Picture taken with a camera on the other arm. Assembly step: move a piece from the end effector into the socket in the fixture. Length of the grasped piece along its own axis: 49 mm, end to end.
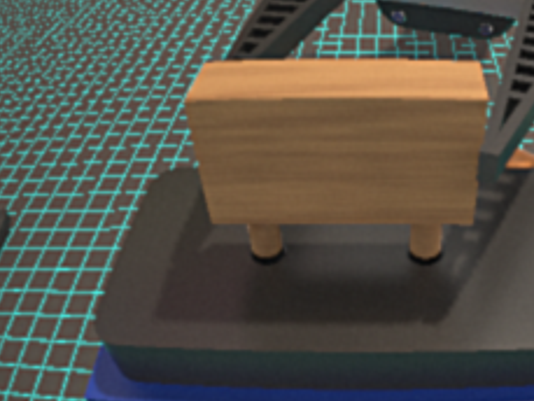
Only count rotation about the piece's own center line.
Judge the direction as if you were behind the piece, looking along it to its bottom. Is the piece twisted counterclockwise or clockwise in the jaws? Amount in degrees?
16° counterclockwise

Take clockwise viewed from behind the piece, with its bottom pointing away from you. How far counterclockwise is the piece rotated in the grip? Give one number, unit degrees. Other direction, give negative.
16

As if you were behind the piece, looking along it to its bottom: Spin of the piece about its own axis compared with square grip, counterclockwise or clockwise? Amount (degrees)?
16° counterclockwise
